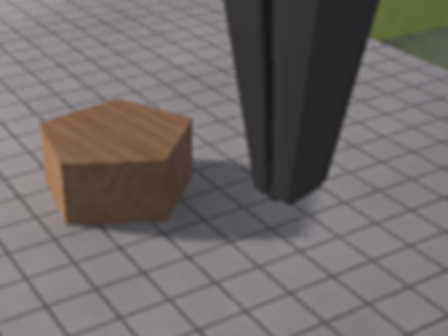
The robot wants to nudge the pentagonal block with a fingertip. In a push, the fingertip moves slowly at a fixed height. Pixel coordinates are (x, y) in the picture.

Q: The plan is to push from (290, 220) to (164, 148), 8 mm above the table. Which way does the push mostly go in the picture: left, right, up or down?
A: left

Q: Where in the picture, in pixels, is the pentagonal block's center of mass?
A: (117, 160)

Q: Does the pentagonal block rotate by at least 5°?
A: Yes.
